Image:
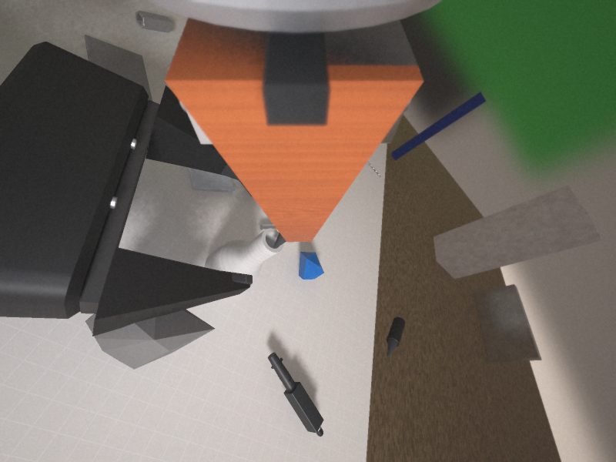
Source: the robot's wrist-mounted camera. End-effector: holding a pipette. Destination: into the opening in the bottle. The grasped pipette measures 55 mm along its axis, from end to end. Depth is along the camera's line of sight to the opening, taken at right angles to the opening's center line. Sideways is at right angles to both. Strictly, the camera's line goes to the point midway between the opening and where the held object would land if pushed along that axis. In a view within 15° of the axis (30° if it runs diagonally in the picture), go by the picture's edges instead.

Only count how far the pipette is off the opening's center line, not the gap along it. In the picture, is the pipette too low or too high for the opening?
It's too low in the picture.

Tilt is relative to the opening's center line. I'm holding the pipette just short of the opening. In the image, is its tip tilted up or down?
Down

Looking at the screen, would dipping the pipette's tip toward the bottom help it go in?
No

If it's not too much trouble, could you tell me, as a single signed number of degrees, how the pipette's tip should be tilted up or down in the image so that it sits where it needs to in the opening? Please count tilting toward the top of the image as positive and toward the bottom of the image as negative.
+13.3°

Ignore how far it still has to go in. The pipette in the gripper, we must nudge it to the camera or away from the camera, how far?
Away from the camera, 2 mm.

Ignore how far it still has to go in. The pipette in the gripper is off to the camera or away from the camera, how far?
To the camera, 2 mm.

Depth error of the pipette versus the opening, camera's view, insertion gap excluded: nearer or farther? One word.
nearer
